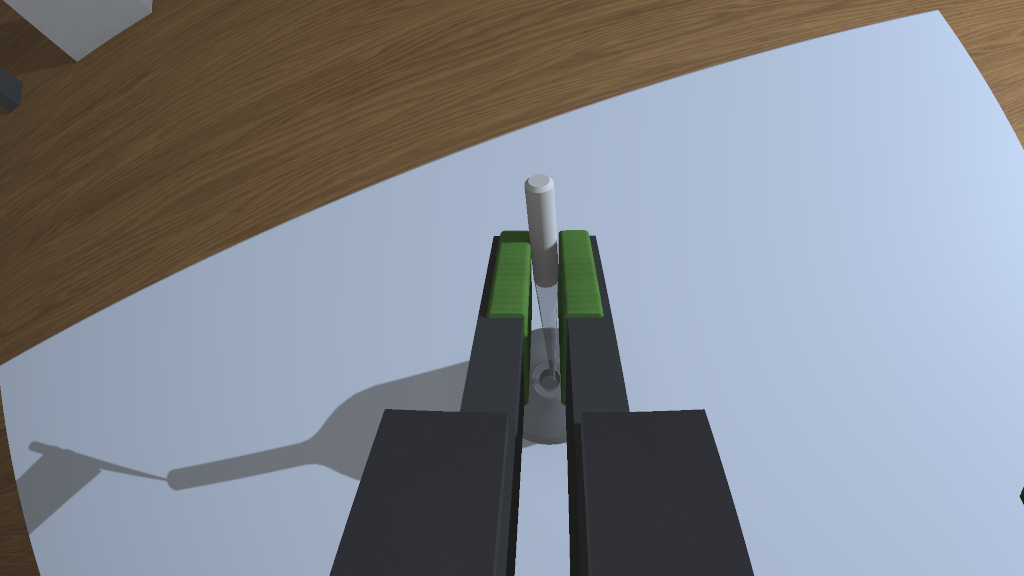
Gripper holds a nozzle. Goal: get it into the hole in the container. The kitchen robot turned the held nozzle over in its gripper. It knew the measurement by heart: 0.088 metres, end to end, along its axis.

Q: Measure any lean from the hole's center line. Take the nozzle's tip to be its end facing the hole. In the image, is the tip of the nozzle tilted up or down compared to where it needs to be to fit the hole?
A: down
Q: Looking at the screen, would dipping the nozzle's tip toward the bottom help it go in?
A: No
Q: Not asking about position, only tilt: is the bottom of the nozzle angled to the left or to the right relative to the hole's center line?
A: right
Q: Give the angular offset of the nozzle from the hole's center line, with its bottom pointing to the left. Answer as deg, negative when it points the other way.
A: -2
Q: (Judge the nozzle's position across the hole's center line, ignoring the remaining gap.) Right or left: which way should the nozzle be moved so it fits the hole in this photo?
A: left
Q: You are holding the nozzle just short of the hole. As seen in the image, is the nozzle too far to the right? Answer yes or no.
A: Yes
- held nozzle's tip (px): (552, 378)
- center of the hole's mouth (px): (549, 379)
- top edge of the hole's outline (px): (549, 368)
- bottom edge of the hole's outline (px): (549, 389)
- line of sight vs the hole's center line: 2°
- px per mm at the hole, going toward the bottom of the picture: 2.8
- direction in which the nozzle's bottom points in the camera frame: [0.10, 0.69, 0.72]
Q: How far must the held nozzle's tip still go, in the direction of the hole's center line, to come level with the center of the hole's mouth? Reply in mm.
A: Hard to tell from nearly end-on: roughly 0 to 9 mm. A side view would settle it.
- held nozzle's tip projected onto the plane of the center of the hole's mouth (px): (552, 379)
